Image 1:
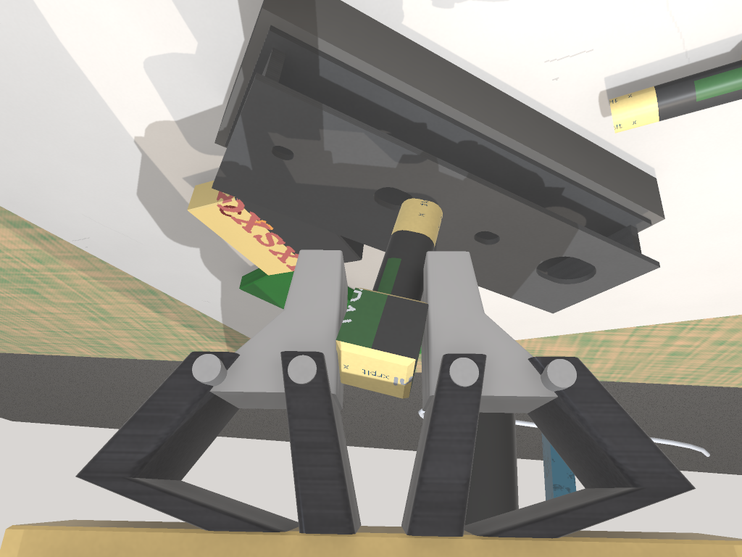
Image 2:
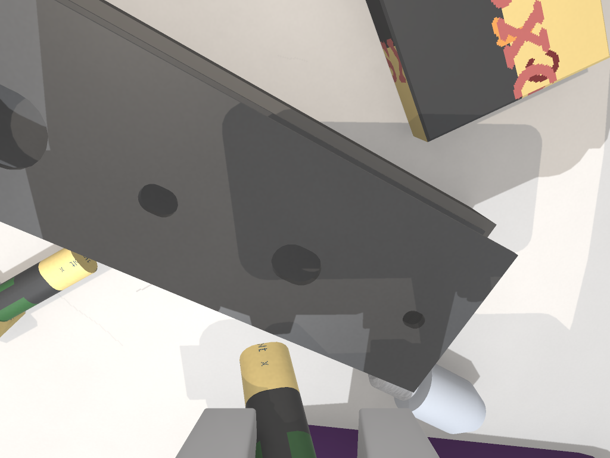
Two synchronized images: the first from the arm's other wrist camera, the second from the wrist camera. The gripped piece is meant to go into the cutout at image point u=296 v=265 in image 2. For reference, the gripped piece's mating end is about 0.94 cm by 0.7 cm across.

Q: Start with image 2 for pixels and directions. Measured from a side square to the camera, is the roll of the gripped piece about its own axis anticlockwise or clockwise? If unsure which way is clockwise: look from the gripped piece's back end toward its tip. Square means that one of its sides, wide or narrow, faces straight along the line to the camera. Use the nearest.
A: clockwise
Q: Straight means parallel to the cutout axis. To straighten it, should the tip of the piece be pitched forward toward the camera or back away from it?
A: The tip should be pitched back away from the camera.
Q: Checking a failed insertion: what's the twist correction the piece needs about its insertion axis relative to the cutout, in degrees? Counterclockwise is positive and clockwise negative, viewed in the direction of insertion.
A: -28.6°
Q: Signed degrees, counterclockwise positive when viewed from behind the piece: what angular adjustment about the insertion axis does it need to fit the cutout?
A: -28.6
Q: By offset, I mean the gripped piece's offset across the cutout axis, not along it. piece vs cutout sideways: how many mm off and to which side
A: 6.9 mm, left
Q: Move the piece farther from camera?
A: No
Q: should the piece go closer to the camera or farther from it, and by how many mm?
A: closer to the camera, 12.7 mm
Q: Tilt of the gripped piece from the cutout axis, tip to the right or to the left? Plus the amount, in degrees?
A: left, 9.2 degrees
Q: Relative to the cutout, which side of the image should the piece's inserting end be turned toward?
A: Right
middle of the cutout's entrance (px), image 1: (393, 199)
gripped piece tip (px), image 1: (421, 211)
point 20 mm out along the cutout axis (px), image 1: (387, 266)
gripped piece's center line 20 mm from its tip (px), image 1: (401, 278)
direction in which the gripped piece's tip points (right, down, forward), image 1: [0.25, -0.74, 0.62]
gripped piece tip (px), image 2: (264, 356)
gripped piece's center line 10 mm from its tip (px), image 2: (273, 401)
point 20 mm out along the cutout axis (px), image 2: (302, 317)
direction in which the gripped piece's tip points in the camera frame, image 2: [-0.23, -0.52, 0.82]
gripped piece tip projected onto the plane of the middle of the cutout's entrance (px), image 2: (265, 319)
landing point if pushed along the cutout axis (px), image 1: (424, 167)
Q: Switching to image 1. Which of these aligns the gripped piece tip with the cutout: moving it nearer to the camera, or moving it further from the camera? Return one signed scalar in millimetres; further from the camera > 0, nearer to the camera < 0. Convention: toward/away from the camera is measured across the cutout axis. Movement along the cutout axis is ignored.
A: 12.8
